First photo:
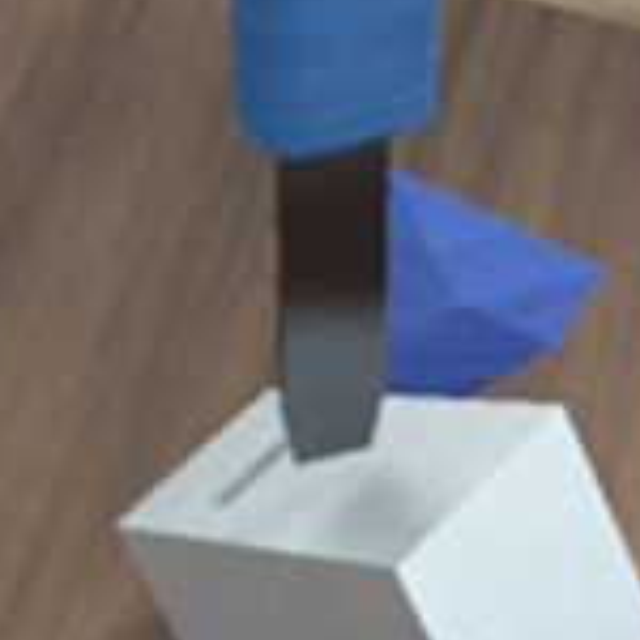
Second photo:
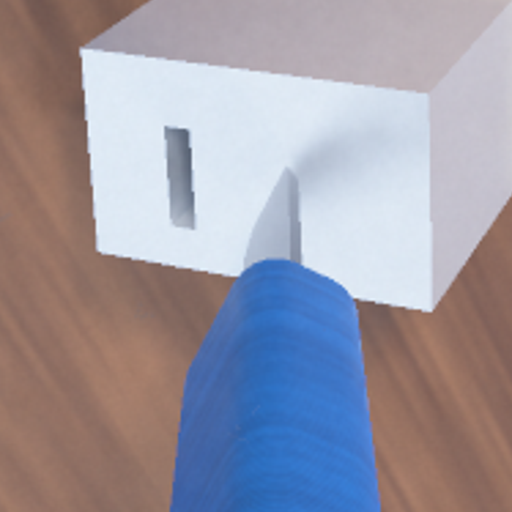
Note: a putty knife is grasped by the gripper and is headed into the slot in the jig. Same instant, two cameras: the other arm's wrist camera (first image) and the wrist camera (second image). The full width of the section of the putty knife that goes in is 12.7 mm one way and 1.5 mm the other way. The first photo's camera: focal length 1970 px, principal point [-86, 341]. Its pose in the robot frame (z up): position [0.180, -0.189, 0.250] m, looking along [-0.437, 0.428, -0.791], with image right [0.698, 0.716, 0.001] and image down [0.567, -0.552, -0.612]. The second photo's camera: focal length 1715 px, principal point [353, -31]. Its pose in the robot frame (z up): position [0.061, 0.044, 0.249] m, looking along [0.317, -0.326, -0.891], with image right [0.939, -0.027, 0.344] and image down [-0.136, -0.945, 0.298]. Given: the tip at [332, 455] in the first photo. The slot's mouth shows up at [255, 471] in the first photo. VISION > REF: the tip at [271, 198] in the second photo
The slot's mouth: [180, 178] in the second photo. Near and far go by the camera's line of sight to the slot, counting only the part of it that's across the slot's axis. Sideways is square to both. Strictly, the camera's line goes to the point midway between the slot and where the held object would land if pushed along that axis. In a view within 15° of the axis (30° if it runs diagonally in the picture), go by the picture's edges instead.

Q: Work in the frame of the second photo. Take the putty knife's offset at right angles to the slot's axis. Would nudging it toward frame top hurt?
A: No
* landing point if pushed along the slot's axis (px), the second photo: [280, 188]
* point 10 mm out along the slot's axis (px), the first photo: [222, 407]
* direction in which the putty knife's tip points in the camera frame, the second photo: [-0.05, -0.21, 0.98]
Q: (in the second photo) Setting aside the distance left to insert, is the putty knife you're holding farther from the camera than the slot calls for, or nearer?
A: Nearer
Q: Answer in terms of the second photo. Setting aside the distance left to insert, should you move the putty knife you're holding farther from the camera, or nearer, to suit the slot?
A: Farther
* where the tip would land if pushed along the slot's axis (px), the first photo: [342, 476]
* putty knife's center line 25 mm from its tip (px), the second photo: [270, 270]
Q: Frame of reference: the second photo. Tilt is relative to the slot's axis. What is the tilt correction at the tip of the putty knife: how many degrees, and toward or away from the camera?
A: 22° toward the camera
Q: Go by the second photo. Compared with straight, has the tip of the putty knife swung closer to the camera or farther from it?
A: farther
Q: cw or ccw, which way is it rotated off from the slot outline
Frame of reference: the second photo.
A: cw
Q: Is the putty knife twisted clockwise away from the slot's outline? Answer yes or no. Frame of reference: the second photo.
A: Yes
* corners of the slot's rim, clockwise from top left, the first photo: [206, 505], [282, 436], [303, 438], [226, 507]
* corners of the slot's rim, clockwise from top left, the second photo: [164, 125], [189, 129], [196, 230], [170, 225]
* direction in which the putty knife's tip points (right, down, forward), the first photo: [0.12, 0.81, 0.57]
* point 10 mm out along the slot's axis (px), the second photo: [145, 210]
